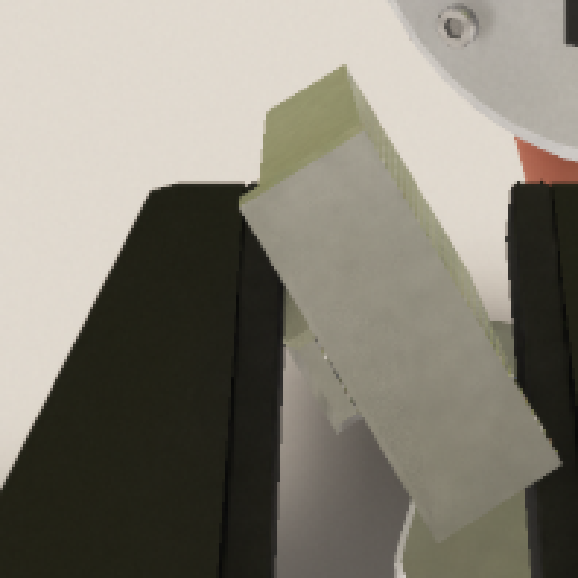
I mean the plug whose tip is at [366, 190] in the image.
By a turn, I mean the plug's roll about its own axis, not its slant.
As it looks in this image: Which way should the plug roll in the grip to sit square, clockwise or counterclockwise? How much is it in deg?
31° clockwise

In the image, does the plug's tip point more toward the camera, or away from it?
Away

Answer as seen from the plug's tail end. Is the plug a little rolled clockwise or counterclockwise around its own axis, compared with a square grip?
Counterclockwise
